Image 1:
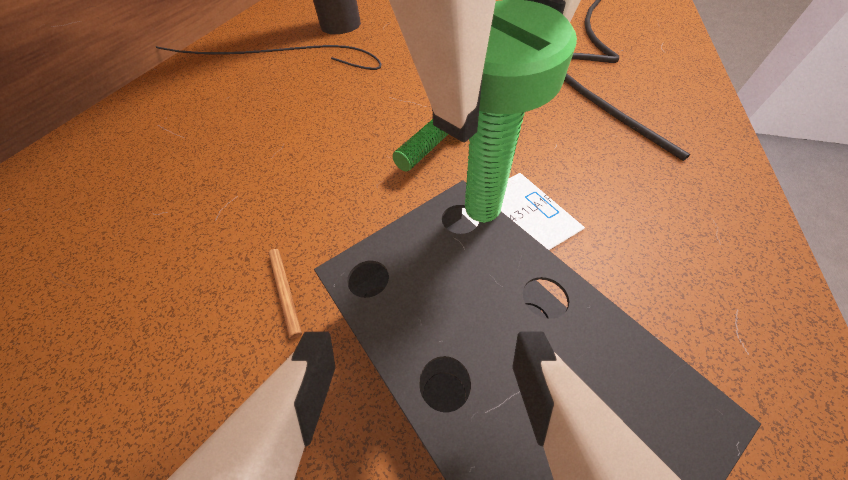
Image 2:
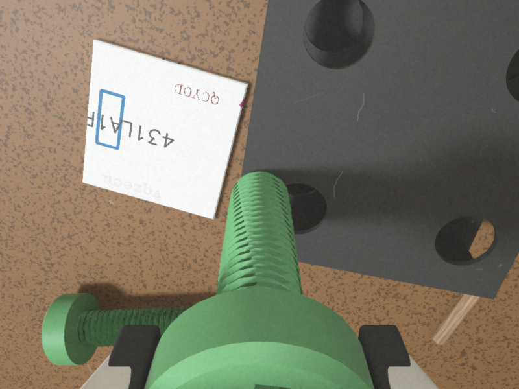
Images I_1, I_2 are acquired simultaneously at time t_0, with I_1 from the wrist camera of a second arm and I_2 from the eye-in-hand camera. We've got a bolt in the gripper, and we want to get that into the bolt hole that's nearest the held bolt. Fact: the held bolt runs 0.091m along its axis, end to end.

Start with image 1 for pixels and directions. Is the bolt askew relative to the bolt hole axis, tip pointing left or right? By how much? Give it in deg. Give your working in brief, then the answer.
Tip at [482, 208]
50 mm back along its center line: [493, 137]
If it were straight, that would be at [495, 128]
The difference has a component of 1.5 px left
At about 2.47 px/mm, that's 1.5 / 2.47 = 0.6 mm
Its tail end leans asin(0.6 / 50) = 1° that way, so its tip points right
Answer: right, 1 degree

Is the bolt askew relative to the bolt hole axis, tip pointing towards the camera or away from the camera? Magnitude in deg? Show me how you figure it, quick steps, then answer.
If it were straight, the bolt would be seen about 42° from end-on
It's seen about 35° from end-on
Its tail end leans 42 - 35 = 7° towards the camera, so its tip points away from the camera
Answer: away, 7 degrees

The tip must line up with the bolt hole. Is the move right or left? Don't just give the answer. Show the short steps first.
Tip at [482, 208], bolt hole at [460, 218]
Gap along the axis ≈ 1.2 mm
Pushed straight in, it lands at [482, 209]
Its miss has a component of 20.9 px right
Scale that way ≈ 1.84 px/mm
Offset = 20.9 / 1.84 = 11.4 mm
Answer: left

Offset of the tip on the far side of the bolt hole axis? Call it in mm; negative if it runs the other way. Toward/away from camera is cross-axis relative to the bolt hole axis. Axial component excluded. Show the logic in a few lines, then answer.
Image 1: tip at [482, 208], bolt hole at [460, 218]
Image 2: tip at [259, 197], bolt hole at [297, 209]
Let g be the gap along the axis, d the offset away from image 1's camera, and s the offset to the right in image 1
s ≈ 11.3 mm
In image 1 it looks 6.7 mm out along the axis: 0.63 g + 0.77 d - 0.04 s = 6.7
In image 2 it looks -13.2 mm across the axis (right is positive): -0.83 d - 0.55 s = -13.2
Solving: g = 1.1 mm, d = 8.4 mm
Answer: +8.4
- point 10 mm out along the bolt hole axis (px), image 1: [461, 206]
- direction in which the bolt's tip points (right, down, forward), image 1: [0.08, 0.48, 0.87]
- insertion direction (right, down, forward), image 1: [0.05, 0.58, 0.82]
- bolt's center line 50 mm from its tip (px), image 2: [259, 285]
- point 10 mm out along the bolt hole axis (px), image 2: [297, 224]
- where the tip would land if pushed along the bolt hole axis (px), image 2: [259, 195]
